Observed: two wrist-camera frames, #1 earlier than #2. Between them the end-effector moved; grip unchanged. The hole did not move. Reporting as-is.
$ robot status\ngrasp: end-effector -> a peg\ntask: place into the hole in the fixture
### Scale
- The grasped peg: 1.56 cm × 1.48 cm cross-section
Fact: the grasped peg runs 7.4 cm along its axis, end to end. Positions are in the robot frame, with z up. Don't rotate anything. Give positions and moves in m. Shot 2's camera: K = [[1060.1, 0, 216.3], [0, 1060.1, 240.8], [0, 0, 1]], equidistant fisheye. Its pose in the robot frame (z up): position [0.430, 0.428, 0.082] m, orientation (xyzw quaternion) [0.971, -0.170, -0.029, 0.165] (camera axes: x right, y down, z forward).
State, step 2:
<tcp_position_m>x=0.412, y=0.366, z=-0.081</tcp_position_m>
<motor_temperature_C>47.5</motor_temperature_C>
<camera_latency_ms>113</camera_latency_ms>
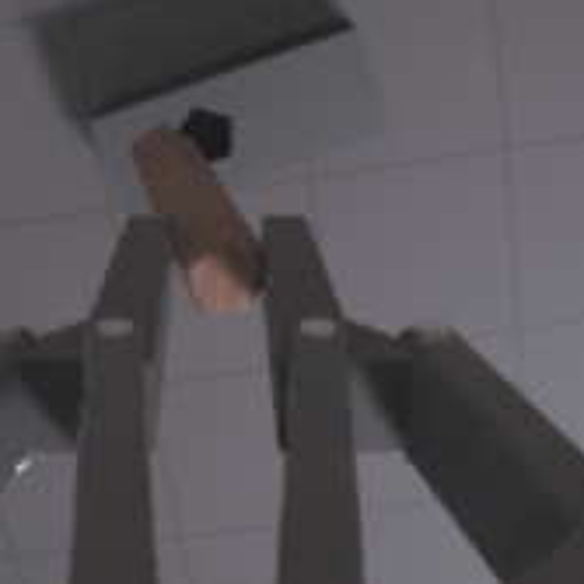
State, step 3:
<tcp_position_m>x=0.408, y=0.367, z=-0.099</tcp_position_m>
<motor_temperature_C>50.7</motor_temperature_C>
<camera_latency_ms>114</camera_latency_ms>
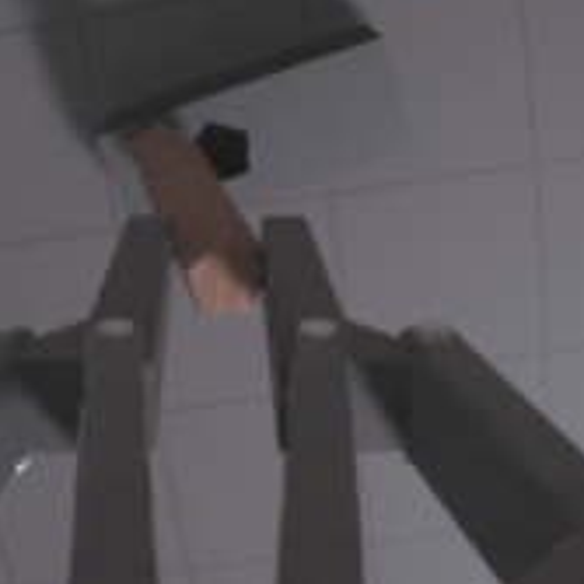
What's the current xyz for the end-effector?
x=0.408, y=0.367, z=-0.099
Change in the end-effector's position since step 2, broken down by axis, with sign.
x=-0.004, y=0.001, z=-0.018
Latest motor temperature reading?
50.7 C
